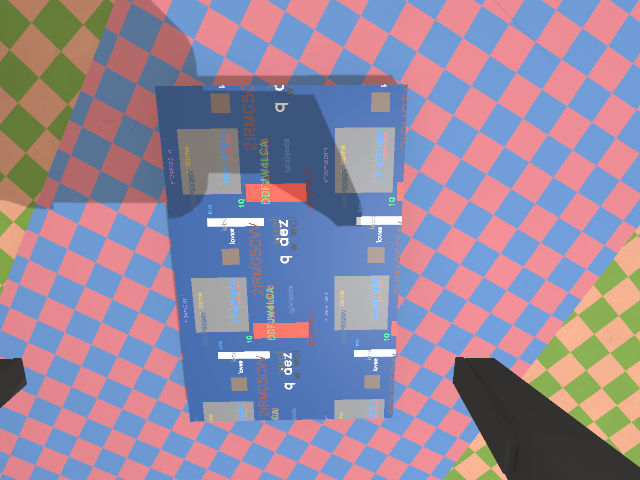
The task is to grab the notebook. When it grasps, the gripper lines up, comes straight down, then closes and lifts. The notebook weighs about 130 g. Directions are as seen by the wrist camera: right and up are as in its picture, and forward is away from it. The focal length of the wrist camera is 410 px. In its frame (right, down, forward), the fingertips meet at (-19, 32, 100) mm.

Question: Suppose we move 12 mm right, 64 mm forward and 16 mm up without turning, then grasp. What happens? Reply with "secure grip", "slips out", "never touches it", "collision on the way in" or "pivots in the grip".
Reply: never touches it

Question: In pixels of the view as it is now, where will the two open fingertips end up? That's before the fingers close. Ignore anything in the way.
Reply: (170, 279) and (430, 280)

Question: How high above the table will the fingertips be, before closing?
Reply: 16 mm
